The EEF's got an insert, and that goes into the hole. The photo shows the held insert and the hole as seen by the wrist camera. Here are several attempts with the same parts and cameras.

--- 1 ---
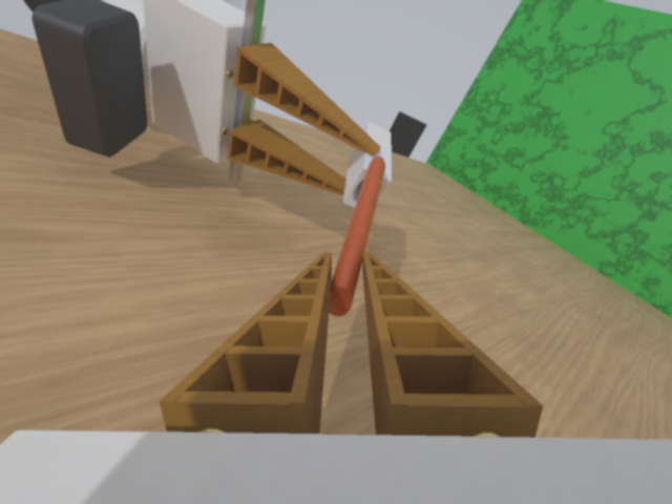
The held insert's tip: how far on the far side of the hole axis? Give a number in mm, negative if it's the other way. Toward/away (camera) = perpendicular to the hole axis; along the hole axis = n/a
-14
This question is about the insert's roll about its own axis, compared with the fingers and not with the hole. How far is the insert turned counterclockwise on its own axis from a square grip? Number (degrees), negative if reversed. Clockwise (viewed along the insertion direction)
-10

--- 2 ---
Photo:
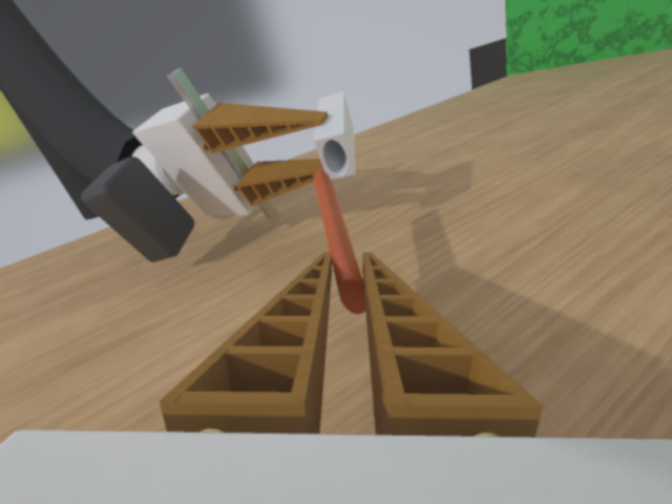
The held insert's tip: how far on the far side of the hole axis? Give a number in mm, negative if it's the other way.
8
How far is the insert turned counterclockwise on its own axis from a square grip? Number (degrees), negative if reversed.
17

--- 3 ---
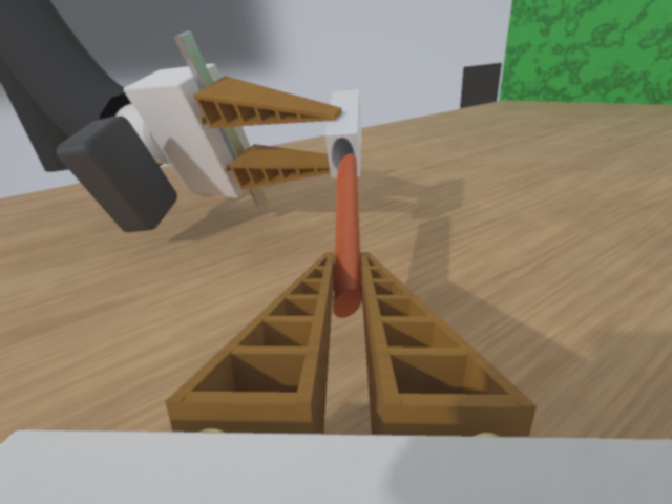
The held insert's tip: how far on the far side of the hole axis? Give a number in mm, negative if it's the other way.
2
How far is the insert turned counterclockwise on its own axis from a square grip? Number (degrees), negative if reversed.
-16

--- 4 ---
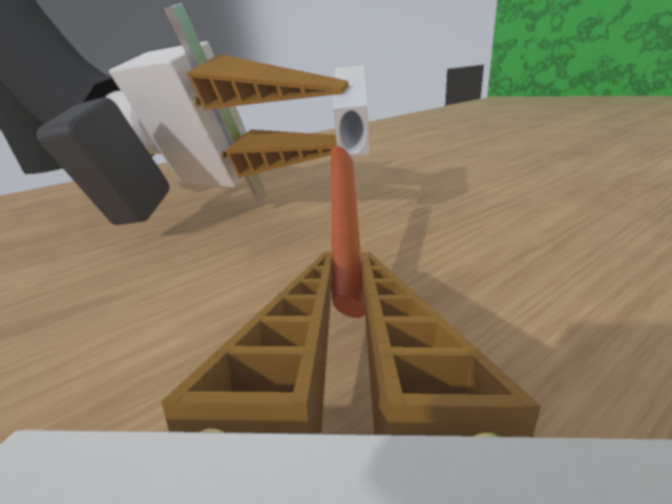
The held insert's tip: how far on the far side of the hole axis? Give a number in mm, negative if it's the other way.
11
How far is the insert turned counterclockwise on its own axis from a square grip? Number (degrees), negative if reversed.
26

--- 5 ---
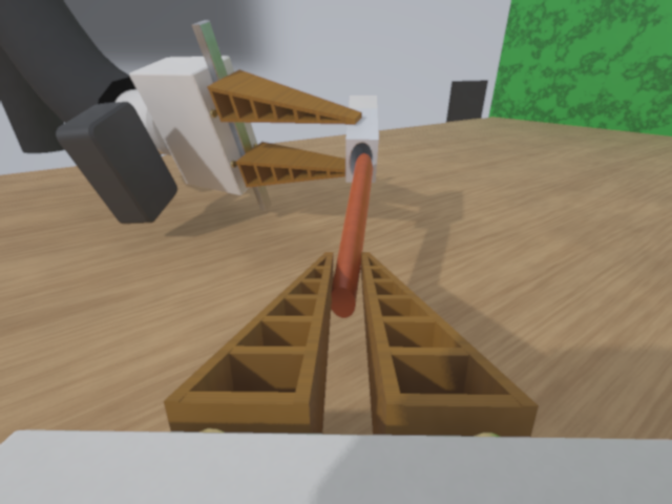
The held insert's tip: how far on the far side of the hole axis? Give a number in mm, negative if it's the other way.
2
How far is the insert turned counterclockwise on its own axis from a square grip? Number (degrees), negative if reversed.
0
